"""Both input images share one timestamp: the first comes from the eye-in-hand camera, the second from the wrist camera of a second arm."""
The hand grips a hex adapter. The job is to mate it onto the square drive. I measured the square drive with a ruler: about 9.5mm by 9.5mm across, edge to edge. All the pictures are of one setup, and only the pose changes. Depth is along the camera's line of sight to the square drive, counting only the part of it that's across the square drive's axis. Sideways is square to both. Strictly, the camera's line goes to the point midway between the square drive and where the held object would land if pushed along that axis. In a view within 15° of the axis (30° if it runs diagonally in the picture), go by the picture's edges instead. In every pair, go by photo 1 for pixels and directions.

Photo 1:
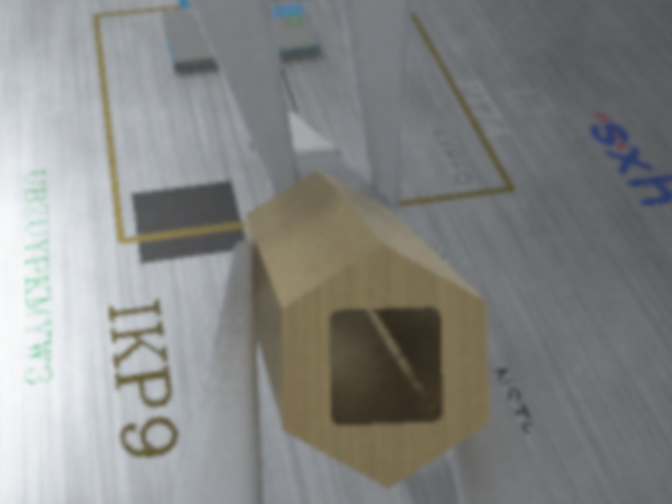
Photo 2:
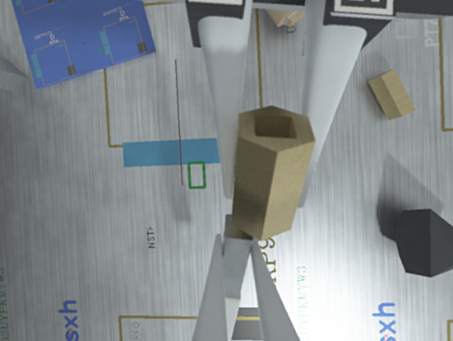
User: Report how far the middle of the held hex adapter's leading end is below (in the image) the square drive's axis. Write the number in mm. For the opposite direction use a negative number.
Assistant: 0.5
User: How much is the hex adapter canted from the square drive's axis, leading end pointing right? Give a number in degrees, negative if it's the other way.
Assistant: -2
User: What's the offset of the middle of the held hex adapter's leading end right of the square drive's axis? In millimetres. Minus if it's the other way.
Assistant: -5.9
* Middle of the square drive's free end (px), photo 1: [356, 236]
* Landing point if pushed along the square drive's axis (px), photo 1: [310, 240]

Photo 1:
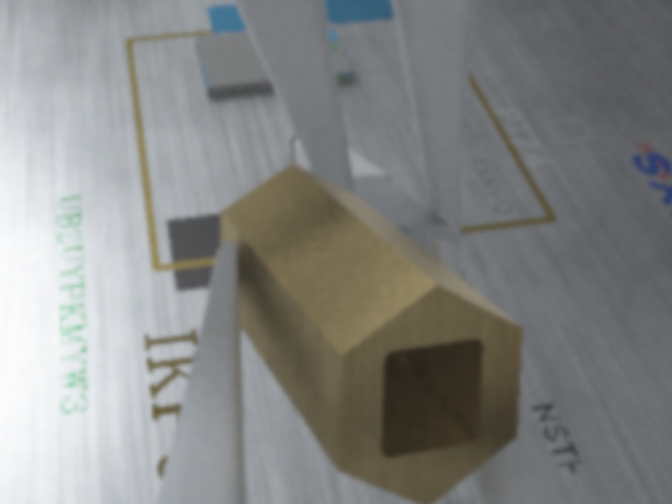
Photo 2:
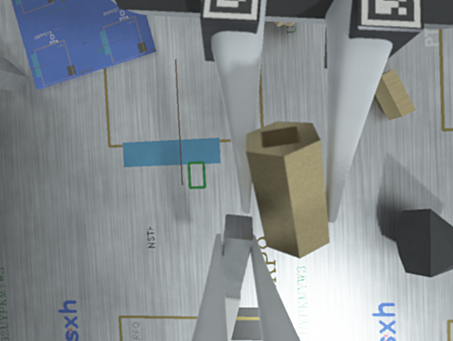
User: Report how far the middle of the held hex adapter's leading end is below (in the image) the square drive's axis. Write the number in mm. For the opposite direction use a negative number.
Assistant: -3.4
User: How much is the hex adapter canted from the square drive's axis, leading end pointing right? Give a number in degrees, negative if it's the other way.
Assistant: -17
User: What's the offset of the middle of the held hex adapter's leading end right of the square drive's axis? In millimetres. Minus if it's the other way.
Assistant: -17.0
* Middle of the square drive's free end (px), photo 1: [419, 263]
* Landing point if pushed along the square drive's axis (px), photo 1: [285, 235]

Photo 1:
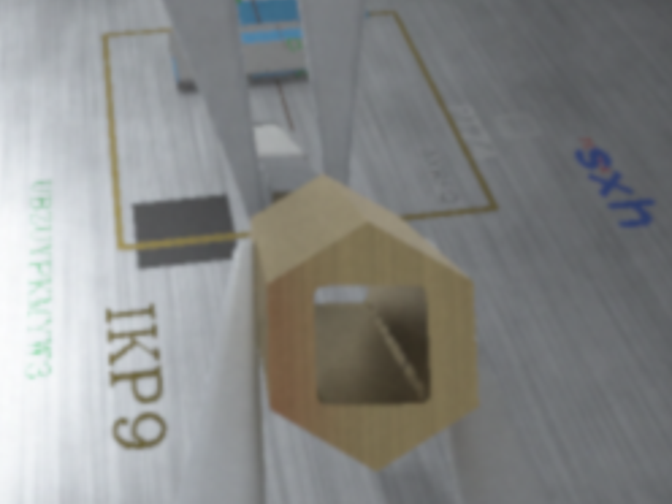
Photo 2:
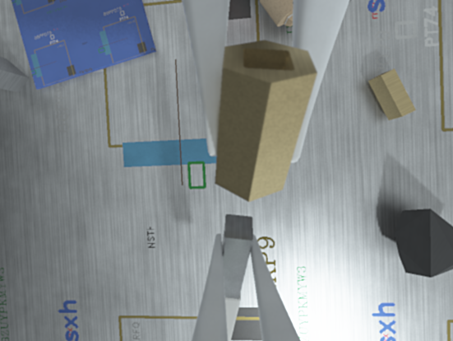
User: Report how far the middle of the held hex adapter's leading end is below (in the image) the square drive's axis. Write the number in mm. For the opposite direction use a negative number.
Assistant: 0.0
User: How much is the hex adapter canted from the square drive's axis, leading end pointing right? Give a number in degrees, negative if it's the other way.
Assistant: 0
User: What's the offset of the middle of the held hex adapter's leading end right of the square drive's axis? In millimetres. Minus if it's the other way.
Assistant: 0.0
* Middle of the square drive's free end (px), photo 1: [304, 223]
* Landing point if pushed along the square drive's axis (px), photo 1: [304, 223]

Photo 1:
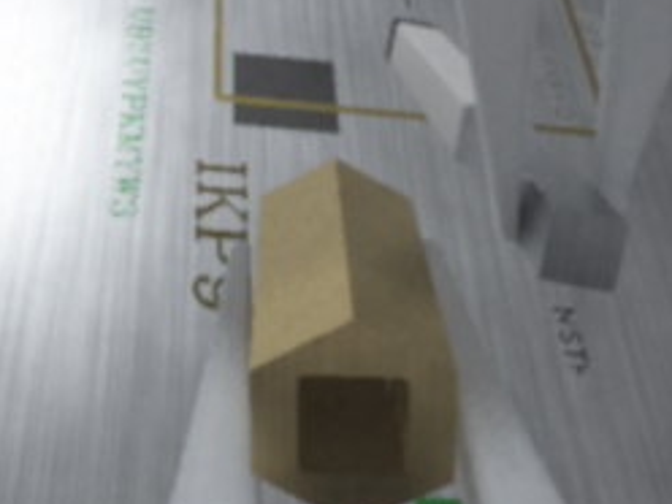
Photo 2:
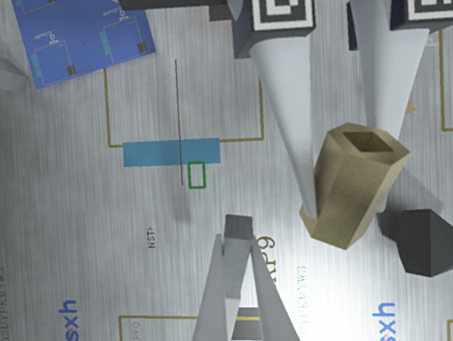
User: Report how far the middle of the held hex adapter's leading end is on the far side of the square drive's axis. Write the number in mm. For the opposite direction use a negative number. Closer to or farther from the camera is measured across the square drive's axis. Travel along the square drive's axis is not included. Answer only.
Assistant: -16.2
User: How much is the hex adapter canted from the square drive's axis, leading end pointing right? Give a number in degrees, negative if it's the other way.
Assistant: 5
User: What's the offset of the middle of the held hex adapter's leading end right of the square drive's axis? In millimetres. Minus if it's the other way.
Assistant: -26.2
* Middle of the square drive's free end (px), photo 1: [584, 250]
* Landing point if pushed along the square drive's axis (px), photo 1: [334, 232]

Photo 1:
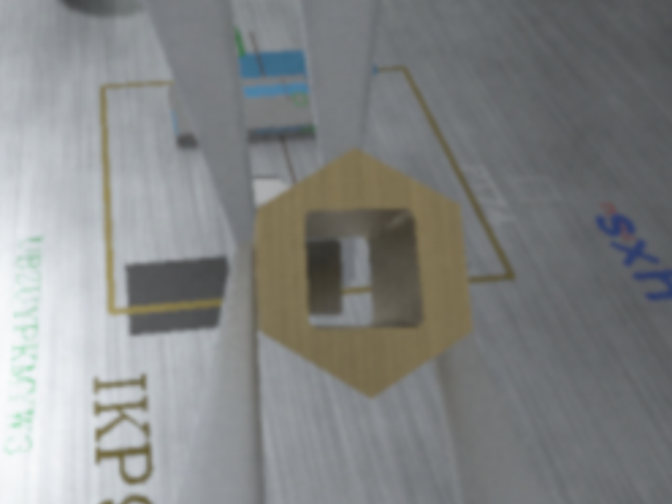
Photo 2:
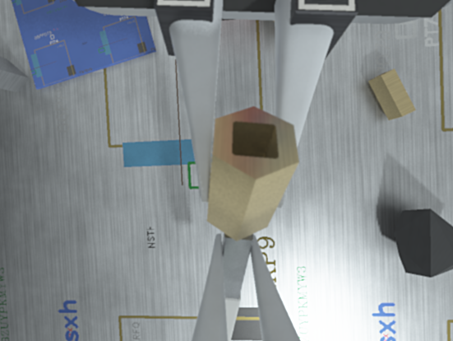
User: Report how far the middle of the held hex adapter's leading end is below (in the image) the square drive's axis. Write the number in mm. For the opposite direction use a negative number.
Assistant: -1.4
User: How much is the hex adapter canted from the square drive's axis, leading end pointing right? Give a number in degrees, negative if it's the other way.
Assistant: 1
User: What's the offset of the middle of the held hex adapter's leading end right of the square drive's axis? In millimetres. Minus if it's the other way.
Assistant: 1.7
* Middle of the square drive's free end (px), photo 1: [306, 277]
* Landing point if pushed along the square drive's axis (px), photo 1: [319, 266]
